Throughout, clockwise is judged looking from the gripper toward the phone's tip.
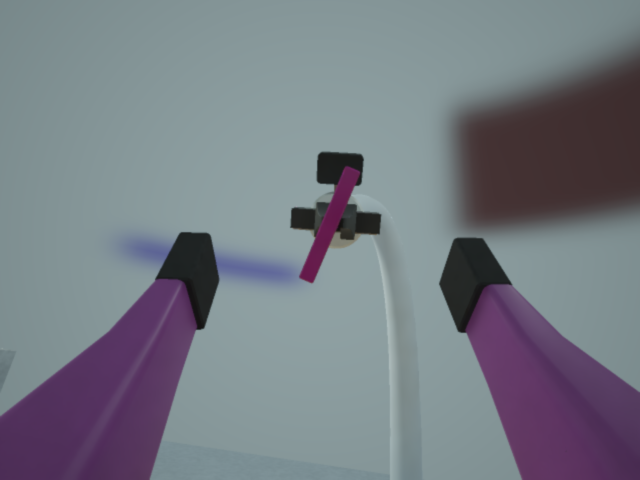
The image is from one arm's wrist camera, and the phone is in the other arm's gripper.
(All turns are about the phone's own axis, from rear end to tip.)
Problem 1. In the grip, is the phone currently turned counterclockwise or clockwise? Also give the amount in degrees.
19 deg counterclockwise
